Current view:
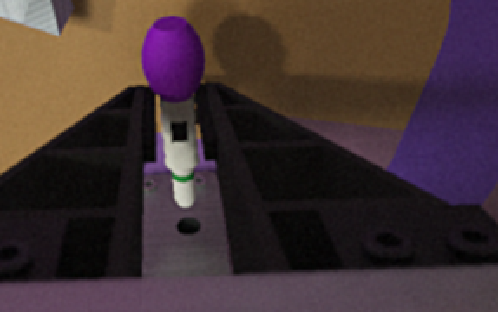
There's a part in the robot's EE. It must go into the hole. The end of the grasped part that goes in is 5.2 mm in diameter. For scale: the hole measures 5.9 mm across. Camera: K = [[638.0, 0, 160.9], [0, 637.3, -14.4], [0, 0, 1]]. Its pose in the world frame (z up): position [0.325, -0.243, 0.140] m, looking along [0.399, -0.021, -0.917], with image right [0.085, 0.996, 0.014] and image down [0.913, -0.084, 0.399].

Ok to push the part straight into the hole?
Yes. It's lined up and straight, so push it straight in.
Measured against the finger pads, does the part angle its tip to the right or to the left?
right
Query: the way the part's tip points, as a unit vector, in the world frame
[1.00, 0.00, 0.00]
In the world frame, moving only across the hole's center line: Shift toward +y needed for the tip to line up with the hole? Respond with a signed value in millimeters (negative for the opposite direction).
+0.1
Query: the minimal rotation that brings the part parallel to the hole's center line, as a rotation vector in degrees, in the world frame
[0, 0, 0]
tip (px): (185, 202)
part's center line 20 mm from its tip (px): (179, 133)
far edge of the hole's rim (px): (187, 217)
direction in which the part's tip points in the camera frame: [0.08, 0.91, 0.40]
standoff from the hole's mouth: 7.3 mm
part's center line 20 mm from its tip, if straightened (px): (179, 133)
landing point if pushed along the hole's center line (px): (188, 225)
